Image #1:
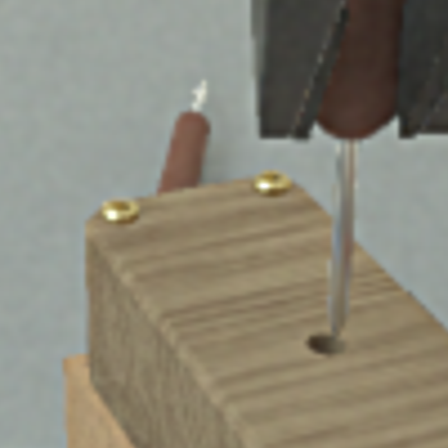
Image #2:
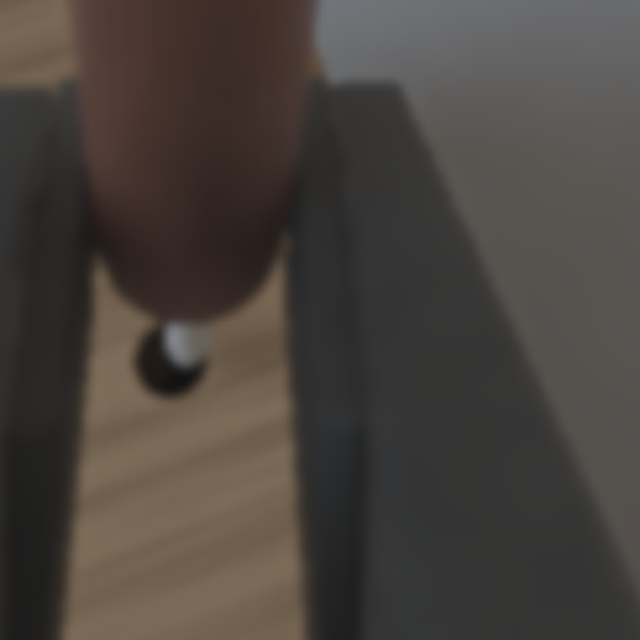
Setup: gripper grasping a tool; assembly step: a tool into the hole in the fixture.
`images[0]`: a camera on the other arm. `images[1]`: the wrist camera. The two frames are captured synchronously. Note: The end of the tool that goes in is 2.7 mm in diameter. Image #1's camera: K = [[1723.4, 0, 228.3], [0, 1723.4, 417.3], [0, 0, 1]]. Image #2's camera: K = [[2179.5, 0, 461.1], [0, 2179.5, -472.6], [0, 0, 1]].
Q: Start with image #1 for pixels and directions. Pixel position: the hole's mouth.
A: [327, 343]
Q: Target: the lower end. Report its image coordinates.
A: [336, 339]
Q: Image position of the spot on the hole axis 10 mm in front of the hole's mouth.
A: [331, 274]
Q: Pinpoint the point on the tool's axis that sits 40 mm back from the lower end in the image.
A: [355, 40]
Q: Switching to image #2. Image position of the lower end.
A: [189, 357]
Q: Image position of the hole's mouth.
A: [172, 359]
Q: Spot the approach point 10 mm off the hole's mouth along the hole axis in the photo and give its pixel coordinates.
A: [172, 323]
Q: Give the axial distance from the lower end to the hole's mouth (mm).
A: 0.5 mm
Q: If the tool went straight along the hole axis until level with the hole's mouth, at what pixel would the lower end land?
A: [188, 358]
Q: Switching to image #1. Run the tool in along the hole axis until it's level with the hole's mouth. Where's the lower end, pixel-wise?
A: [335, 343]
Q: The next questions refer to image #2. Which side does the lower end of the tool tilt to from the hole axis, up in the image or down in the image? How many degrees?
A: 0°
